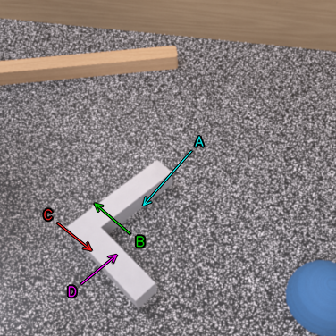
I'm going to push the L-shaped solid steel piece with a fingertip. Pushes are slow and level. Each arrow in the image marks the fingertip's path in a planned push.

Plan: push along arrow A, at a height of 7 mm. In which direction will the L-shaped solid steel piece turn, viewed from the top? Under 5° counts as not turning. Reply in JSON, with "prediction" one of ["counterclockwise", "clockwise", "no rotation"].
{"prediction": "no rotation"}
